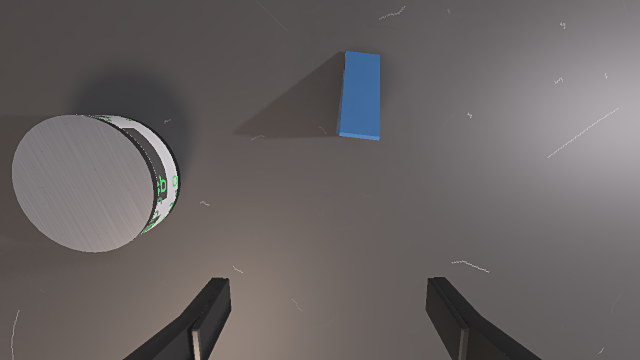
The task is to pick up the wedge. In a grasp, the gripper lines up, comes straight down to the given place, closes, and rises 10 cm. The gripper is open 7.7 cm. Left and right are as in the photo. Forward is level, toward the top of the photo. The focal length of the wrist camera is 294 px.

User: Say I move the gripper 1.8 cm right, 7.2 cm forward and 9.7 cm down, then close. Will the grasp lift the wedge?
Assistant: Yes.

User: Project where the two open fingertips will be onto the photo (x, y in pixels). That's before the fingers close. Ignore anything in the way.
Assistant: (294, 113) and (410, 112)

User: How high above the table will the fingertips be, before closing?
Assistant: 0.6 cm

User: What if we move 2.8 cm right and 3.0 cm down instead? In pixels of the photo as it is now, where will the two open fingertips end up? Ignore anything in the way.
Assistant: (306, 259) and (462, 258)

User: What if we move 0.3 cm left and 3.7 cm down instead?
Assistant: (245, 252) and (394, 251)

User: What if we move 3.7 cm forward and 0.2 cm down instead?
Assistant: (226, 201) and (431, 200)

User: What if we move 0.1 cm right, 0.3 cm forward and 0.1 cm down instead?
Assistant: (232, 286) and (427, 285)

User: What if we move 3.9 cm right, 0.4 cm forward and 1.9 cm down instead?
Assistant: (328, 262) and (498, 261)

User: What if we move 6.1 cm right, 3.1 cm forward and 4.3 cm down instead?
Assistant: (369, 191) and (519, 191)

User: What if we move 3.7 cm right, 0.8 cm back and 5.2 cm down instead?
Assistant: (323, 253) and (458, 253)

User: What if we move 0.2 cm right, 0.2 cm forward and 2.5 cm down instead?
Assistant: (250, 259) and (411, 258)
